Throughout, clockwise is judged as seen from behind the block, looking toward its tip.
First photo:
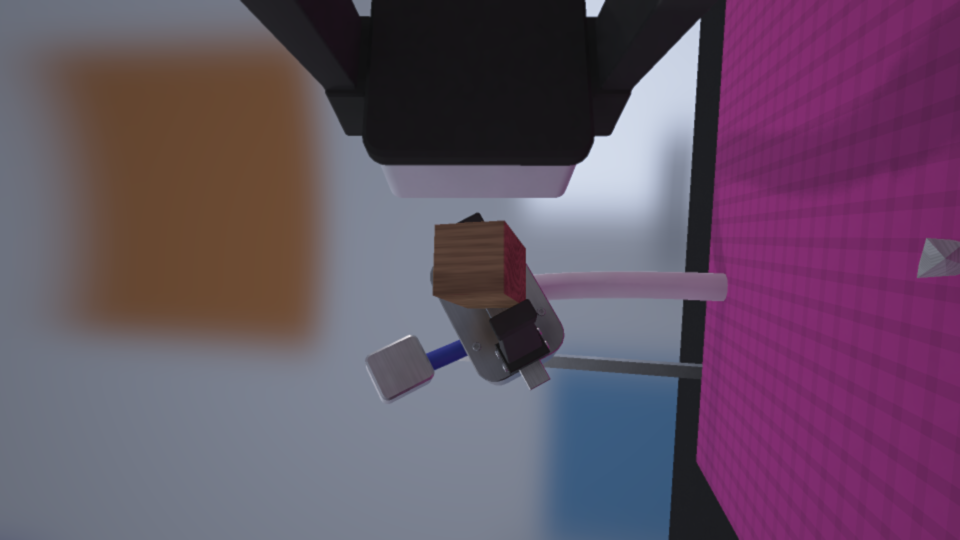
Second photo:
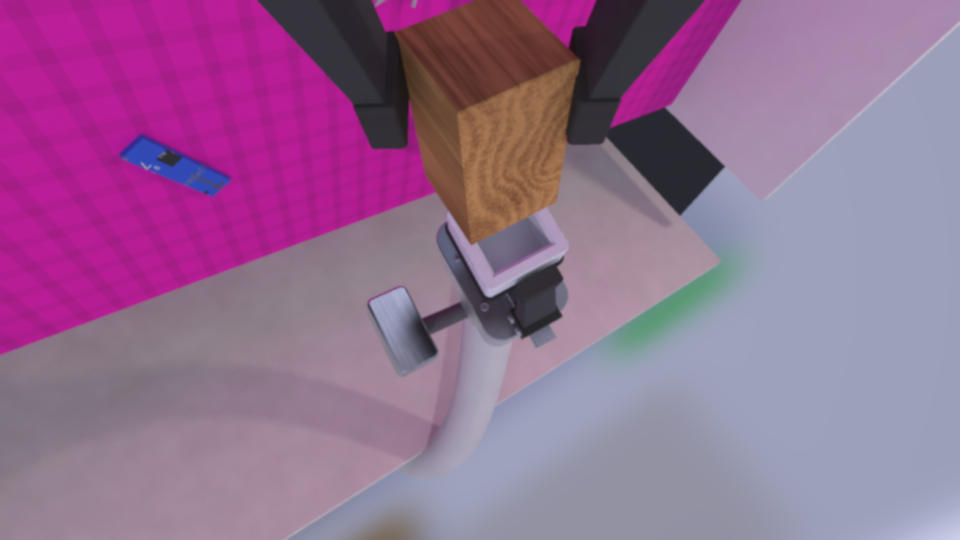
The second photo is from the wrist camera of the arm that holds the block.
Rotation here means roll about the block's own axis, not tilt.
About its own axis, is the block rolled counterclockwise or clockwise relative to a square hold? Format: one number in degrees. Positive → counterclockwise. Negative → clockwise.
+29
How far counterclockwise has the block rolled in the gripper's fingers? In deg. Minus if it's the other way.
+29
